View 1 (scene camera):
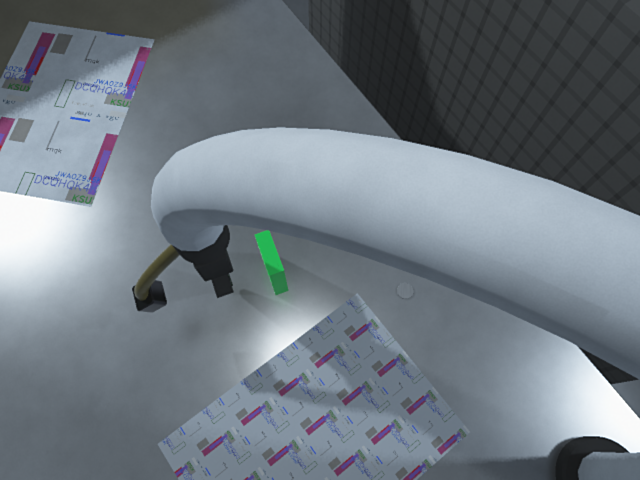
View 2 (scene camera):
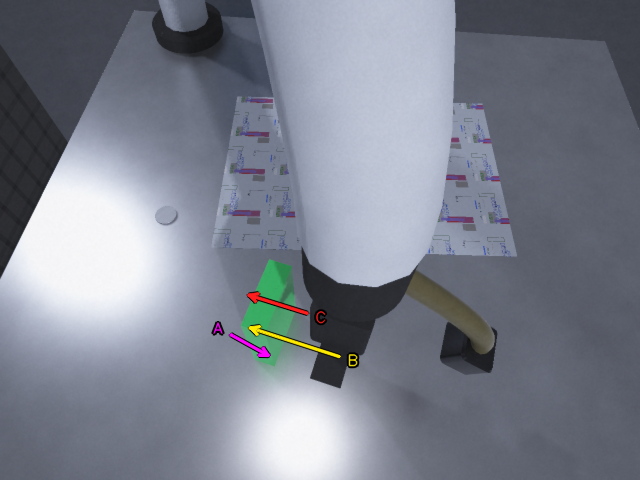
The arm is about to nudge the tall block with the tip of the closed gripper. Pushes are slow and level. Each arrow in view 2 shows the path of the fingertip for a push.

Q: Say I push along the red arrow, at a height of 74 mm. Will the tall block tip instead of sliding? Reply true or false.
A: true
